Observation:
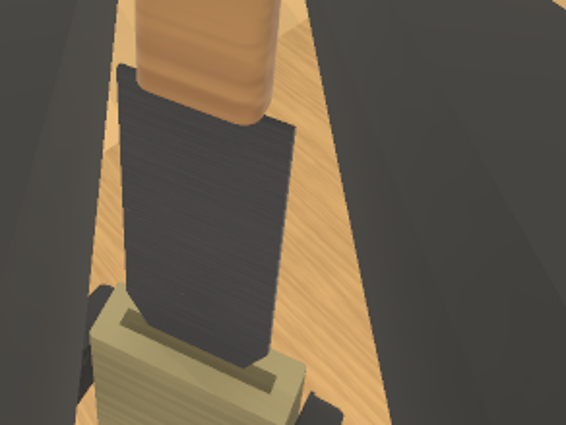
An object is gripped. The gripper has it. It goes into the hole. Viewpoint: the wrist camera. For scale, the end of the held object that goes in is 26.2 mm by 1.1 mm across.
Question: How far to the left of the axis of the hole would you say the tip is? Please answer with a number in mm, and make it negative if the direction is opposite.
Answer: 0

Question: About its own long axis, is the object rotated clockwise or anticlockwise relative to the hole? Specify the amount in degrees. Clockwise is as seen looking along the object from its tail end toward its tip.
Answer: 0°

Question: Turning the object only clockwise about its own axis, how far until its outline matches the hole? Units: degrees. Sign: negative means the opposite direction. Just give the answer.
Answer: 0

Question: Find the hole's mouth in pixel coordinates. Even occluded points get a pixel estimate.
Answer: (196, 349)

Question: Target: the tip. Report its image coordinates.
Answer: (195, 345)

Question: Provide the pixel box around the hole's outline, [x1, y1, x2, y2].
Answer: [119, 307, 277, 394]

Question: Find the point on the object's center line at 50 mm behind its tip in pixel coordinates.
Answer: (201, 159)

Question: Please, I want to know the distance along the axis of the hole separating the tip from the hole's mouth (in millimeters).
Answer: 0 mm

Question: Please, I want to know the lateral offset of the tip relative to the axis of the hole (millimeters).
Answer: 1 mm
